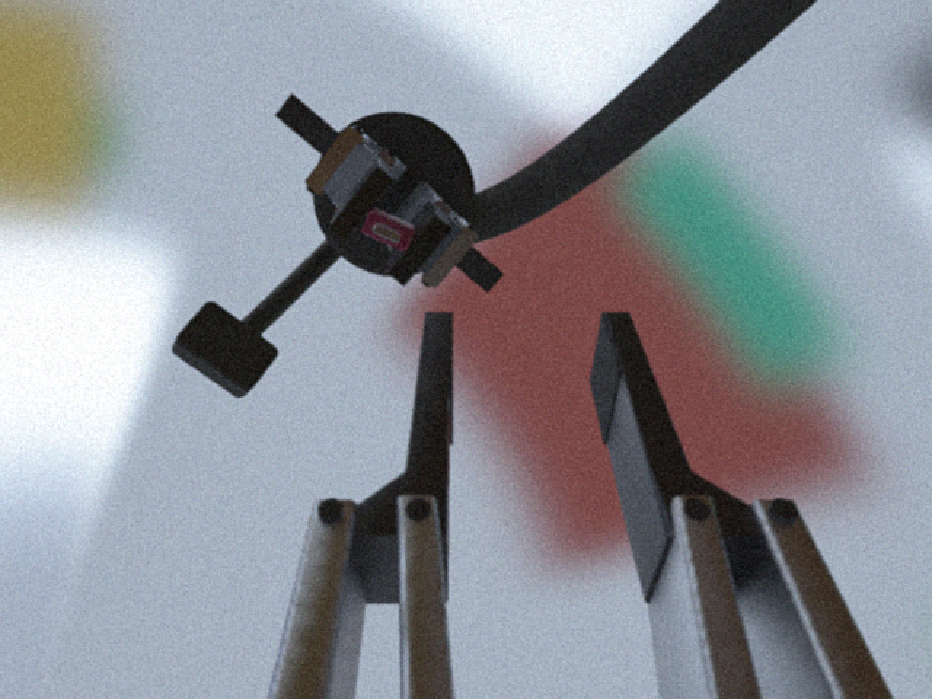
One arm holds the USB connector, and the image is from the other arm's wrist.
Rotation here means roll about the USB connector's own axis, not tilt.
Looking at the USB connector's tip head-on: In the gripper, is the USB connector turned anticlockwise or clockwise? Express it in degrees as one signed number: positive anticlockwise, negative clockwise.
16

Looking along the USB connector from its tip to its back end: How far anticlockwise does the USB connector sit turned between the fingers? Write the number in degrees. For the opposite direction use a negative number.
16

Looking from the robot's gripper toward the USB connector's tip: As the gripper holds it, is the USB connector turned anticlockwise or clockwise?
Clockwise
